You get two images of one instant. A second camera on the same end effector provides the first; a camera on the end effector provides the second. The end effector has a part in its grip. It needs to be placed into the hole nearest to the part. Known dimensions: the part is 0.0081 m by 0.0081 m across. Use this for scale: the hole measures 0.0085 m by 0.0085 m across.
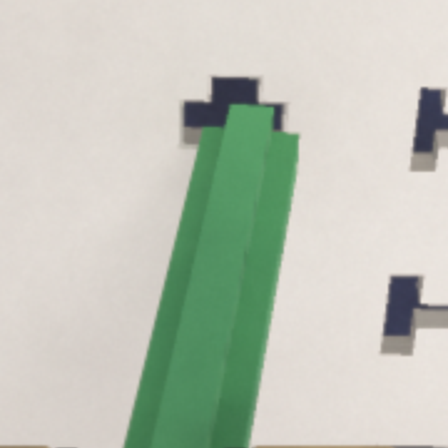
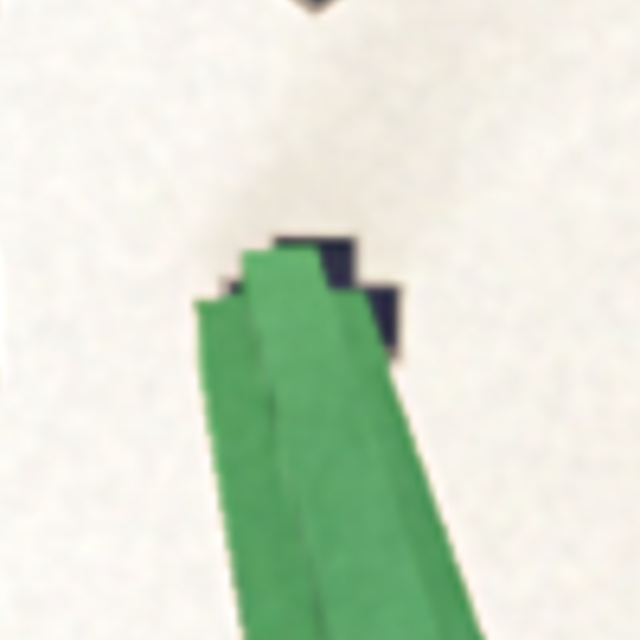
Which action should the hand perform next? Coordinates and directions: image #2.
Swing the part's tail end 8 degrees to the left and 3 degrees further from the camera, pivoting on its leading end. Move the part 1.5 mm to the right. Then slide it straight in.
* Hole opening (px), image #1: (233, 125)
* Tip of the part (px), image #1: (250, 148)
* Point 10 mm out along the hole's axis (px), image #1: (235, 188)
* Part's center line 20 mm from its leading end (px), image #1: (221, 287)
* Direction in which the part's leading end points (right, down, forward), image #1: [0.14, -0.70, 0.70]
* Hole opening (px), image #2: (312, 324)
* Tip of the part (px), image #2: (279, 329)
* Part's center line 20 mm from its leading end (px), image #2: (315, 468)
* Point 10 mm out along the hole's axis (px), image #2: (300, 393)
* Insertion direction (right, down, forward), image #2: [0.00, -0.33, 0.94]
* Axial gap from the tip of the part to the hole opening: 2.7 mm
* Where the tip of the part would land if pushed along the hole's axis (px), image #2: (283, 311)
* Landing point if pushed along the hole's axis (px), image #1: (249, 132)

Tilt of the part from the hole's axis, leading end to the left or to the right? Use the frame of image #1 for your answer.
Right

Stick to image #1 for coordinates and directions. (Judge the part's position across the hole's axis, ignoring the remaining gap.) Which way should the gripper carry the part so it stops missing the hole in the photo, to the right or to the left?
It should carry it to the left.
